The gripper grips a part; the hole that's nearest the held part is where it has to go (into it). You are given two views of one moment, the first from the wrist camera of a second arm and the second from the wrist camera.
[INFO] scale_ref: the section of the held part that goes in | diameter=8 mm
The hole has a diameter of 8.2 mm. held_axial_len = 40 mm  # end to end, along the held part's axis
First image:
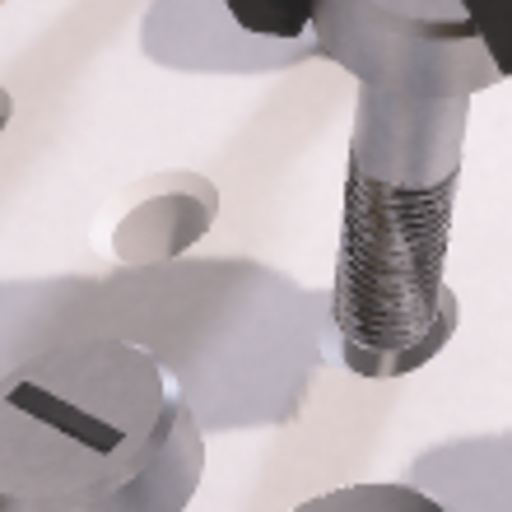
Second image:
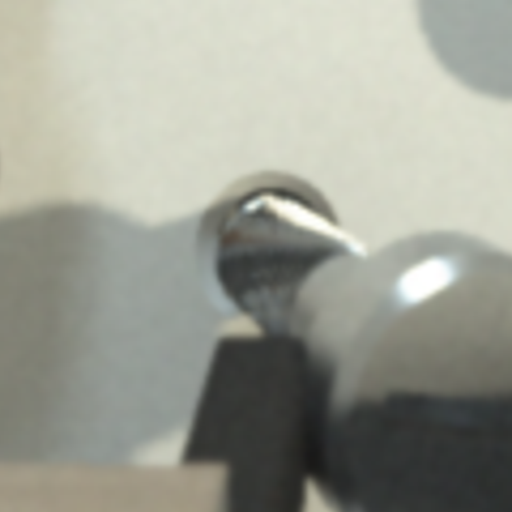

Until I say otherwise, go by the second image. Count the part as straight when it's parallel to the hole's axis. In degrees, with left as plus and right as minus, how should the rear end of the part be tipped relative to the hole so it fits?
+22°
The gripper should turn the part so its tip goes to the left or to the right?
So the tip goes to the right.
